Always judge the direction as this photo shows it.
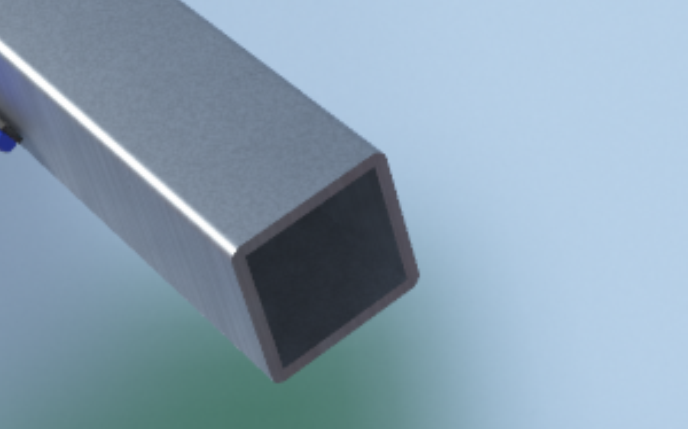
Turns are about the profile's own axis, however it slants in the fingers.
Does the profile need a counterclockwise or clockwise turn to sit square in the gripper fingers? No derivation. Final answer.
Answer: Counterclockwise
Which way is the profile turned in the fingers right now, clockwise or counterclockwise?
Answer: Clockwise
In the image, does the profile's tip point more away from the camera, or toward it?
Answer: Toward
